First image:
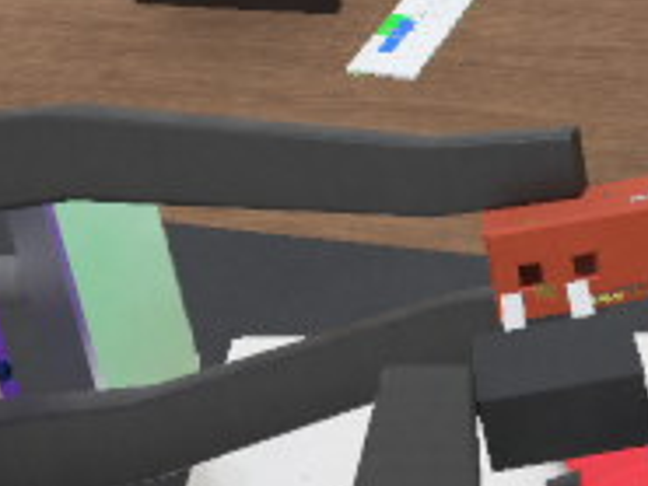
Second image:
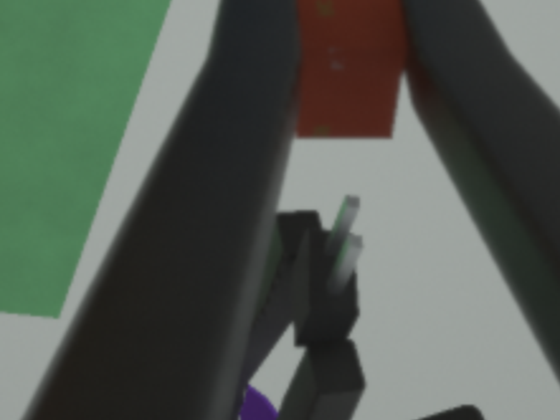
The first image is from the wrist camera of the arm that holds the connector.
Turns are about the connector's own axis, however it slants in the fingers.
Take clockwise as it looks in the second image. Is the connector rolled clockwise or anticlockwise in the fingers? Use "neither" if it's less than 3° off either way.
clockwise
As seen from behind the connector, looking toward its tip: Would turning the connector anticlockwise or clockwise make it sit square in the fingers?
clockwise
